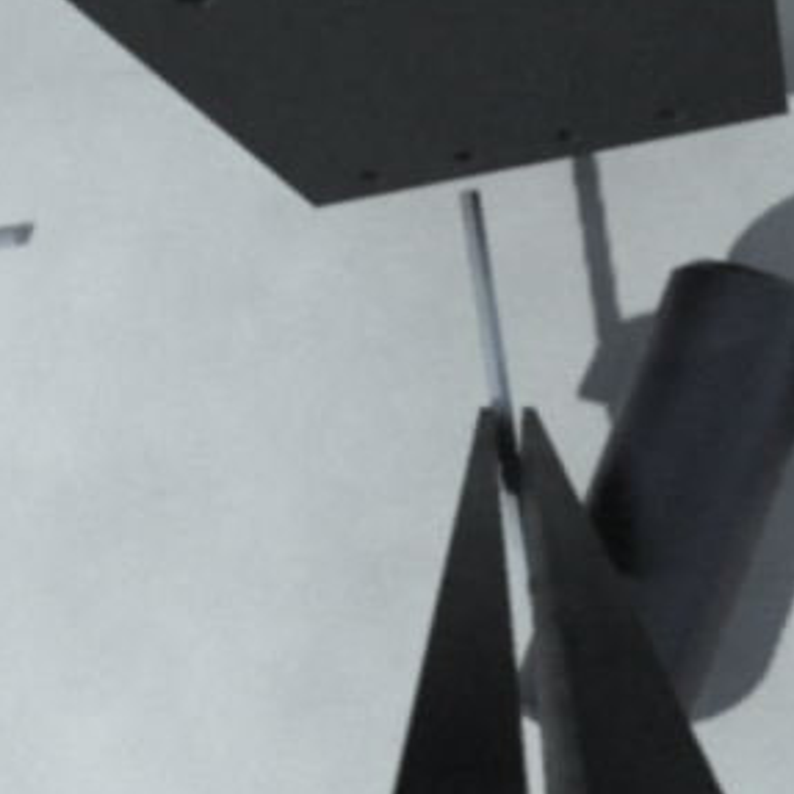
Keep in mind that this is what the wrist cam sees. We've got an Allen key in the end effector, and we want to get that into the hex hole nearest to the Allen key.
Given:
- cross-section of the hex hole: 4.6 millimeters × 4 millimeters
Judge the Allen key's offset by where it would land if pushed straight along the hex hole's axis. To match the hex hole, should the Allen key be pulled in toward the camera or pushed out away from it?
Pushed out
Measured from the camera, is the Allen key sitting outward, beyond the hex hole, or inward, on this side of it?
Inward
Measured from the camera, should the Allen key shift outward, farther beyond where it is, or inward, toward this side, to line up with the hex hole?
Outward
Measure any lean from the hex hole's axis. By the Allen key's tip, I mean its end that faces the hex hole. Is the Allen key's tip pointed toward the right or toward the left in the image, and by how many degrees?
Toward the left, 4°
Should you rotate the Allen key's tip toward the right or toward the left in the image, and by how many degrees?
Toward the right, 4°
